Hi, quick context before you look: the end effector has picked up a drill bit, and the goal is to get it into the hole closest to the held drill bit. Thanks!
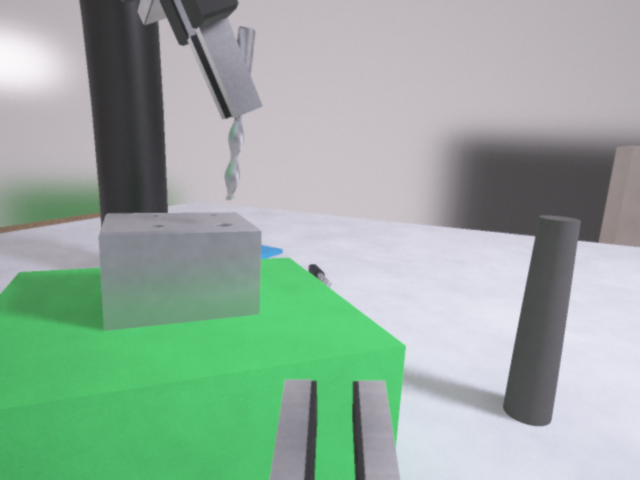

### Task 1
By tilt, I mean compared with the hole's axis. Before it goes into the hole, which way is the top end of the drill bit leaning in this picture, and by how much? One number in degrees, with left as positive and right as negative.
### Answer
-5°
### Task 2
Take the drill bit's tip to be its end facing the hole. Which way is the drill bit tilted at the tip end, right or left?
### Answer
Left
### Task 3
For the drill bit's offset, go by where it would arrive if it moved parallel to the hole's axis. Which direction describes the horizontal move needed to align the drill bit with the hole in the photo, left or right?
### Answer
Left
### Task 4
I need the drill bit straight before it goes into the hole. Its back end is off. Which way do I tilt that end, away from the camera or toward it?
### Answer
Away from the camera.
